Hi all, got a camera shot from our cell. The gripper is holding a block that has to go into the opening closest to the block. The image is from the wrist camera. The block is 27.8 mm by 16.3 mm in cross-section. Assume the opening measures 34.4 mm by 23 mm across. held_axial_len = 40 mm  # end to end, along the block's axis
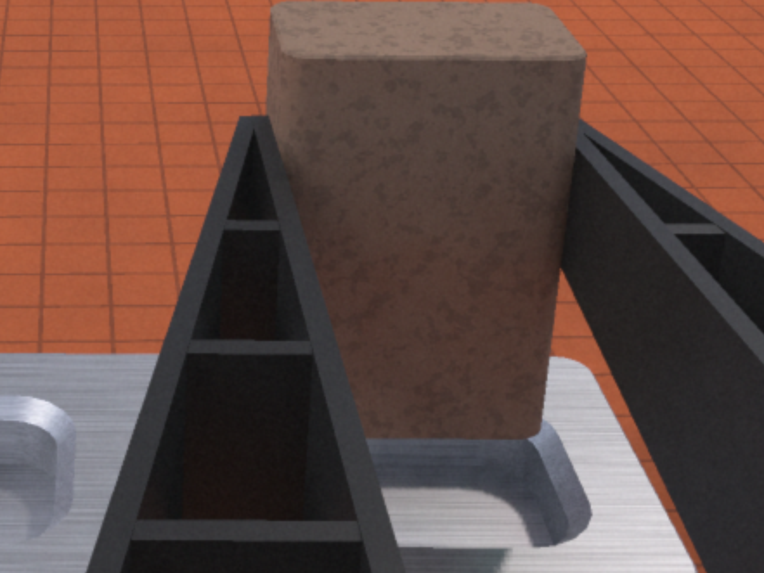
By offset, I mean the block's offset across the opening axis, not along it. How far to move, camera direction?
1.2 mm toward the camera.
